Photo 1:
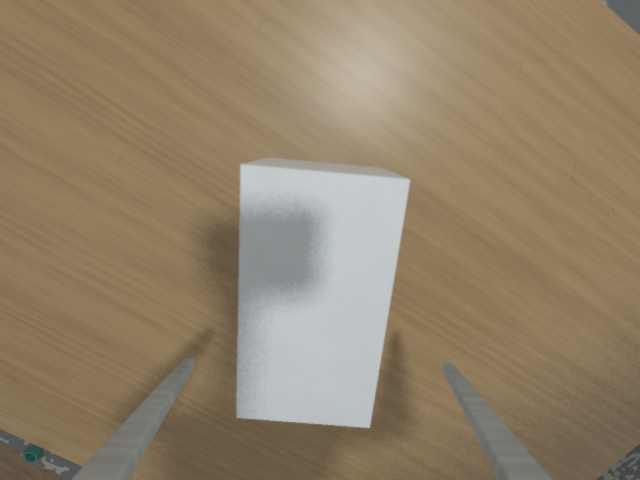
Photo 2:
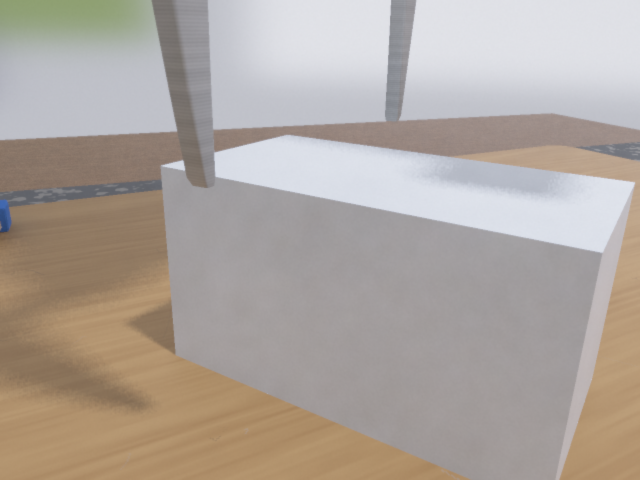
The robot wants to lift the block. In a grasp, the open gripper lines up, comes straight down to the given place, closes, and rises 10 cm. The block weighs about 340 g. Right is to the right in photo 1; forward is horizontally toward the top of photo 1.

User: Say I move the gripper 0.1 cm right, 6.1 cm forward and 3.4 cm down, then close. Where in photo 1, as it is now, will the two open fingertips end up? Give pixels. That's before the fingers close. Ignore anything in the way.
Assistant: (209, 194) and (431, 198)

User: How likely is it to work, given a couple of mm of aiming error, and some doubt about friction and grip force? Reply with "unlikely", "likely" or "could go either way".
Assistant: likely

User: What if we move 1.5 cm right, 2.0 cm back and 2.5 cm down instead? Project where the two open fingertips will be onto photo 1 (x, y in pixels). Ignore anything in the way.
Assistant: (248, 364) and (451, 369)

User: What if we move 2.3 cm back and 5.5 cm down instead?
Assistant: (234, 335) and (404, 338)

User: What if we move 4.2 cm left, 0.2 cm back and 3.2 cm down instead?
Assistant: (134, 323) and (333, 327)

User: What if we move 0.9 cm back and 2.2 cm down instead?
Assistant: (213, 347) and (424, 352)
